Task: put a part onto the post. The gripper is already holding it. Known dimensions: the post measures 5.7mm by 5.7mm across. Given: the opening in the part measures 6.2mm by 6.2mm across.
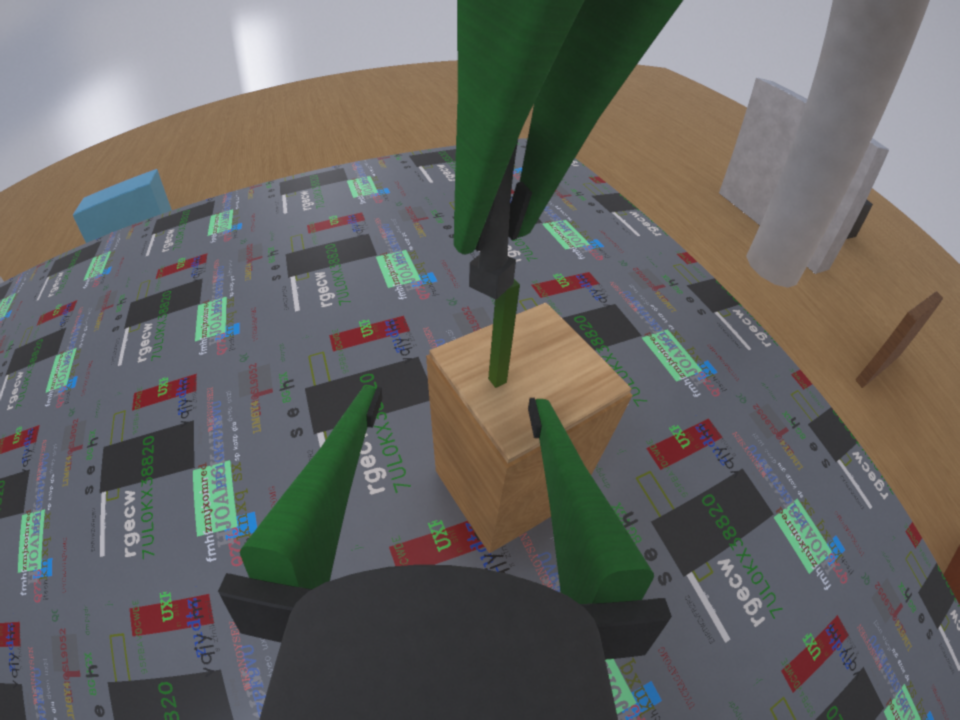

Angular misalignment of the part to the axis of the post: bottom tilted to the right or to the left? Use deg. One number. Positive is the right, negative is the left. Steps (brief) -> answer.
Bottom at [491, 285]
30 mm back along its center line: [497, 205]
If it were straight, that would be at [497, 205]
The difference has a component of 0.0 px to the left
At about 3.52 px/mm, that's 0.0 / 3.52 = 0.0 mm
Its rear end leans asin(0.0 / 30) = 0° that way
Answer: 0

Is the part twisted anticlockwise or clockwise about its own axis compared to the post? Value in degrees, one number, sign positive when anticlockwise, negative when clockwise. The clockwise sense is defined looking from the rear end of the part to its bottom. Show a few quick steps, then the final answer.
Across its bottom, its midline runs from [477, 278] to [505, 291]
Matched to the post, that would run from [482, 275] to [500, 294]
So it's rolled about 23° anticlockwise
Answer: 23

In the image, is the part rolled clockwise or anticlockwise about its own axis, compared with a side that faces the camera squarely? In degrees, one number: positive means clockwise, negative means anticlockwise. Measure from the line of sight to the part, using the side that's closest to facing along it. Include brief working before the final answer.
Across its bottom, its midline runs from [477, 278] to [505, 291]
Square to the camera, that would run from [474, 283] to [508, 286]
So it's rolled about 31° clockwise
Answer: 31

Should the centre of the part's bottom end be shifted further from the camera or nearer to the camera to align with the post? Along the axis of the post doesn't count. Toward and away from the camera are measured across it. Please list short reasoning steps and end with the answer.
Bottom at [491, 285], post at [508, 279]
Gap along the axis ≈ 0.2 mm
Pushed straight on, it lands at [491, 285]
Its miss has a component of 7.5 px nearer to the camera
Scale that way ≈ 1.9 px/mm
Offset = 7.5 / 1.9 = 3.9 mm
Answer: Further

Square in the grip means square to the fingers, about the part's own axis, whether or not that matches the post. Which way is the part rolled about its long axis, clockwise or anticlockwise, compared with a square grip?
Anticlockwise
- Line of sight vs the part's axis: 51 degrees
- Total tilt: 0 degrees
